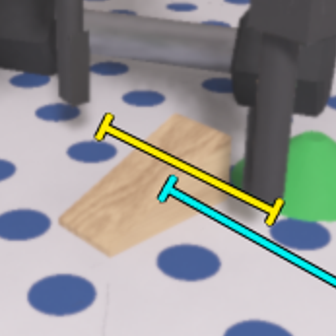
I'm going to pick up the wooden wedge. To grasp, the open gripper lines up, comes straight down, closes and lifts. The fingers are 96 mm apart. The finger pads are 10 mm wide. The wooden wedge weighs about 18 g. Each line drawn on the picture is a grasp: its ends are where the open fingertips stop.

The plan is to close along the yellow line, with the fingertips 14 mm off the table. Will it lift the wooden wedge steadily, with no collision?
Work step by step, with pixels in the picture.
Open fingertips: [104, 126] and [274, 211]
Way in: clear.
The fingers overlap it by 13 mm from their tips.
Width at the pads: 29 mm
Once gripped, the pads press on it head-on.
Weight: about 18 g
Center of mass: [161, 182], 11 mm horizontally from the middle of where it's gripped
The pads can hold that.
Answer: Yes.
